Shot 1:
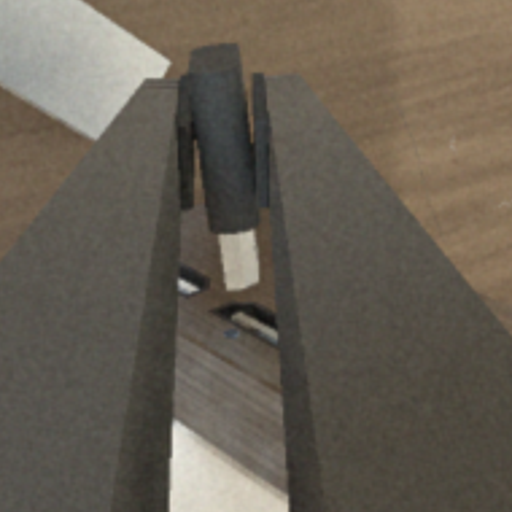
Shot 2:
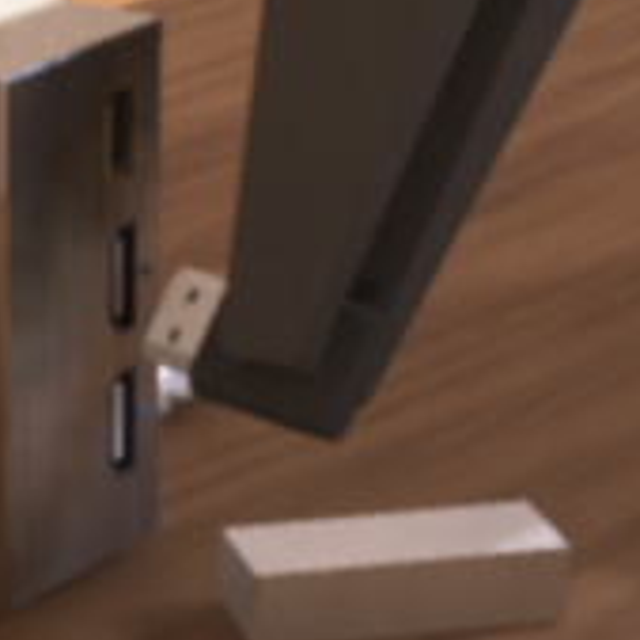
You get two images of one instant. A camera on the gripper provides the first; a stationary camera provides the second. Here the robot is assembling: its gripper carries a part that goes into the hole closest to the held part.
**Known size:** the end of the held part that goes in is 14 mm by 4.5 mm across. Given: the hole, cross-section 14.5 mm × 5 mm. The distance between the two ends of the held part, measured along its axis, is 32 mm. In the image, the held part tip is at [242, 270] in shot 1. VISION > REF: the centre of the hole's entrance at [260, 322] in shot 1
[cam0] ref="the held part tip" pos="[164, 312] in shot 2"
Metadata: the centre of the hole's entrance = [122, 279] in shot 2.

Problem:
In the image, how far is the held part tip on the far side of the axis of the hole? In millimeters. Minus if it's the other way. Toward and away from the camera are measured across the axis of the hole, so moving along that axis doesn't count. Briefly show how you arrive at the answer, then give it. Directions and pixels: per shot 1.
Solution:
Shot 1: tip at [242, 270], hole at [260, 322]
Shot 2: tip at [164, 312], hole at [122, 279]
Let g be the gap along the axis, d the offset away from shot 1's camera, and s the offset to the right in shot 1
s ≈ -2.0 mm
In shot 1 it looks 7.6 mm out along the axis: 0.88 g + 0.48 d = 7.6
In shot 2 it looks 3.3 mm across the axis (down is positive): 0.97 d - 0.24 s = 3.3
Solving: g = 7.1 mm, d = 2.9 mm
Answer: 2.9
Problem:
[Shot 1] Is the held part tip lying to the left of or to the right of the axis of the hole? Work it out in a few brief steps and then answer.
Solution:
Tip at [242, 270], hole at [260, 322]
Gap along the axis ≈ 7.1 mm
Pushed straight in, it lands at [245, 313]
Its miss has a component of 14.2 px to the left
Scale that way ≈ 6.99 px/mm
Offset = 14.2 / 6.99 = 2.0 mm
Answer: Left
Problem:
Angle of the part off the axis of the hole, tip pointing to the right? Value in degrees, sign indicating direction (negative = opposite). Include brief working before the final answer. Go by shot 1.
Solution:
Tip at [242, 270]
30 mm back along its center line: [215, 69]
If it were straight, that would be at [229, 72]
The difference has a component of 13.3 px to the left
At about 7.35 px/mm, that's 13.3 / 7.35 = 1.8 mm
Its rear end leans asin(1.8 / 30) = 3° that way, so its tip points to the right
Answer: 3
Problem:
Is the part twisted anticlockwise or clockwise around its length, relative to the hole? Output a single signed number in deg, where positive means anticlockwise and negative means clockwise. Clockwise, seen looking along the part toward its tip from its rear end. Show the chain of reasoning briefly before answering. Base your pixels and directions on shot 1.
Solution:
Across its tip, its midline runs from [227, 272] to [258, 268]
Matched to the hole, that would run from [230, 275] to [255, 265]
So it's rolled about 37° clockwise
Answer: -37
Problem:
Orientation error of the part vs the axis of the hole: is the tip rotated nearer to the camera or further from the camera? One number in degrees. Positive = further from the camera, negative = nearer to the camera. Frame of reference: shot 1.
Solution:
-5
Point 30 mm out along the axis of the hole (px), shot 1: [248, 127]
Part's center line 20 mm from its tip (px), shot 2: [285, 353]
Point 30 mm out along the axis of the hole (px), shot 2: [305, 319]
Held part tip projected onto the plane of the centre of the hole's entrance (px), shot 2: [122, 303]
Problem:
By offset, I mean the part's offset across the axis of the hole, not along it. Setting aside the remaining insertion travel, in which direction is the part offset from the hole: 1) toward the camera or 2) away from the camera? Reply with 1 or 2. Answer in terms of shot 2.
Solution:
2
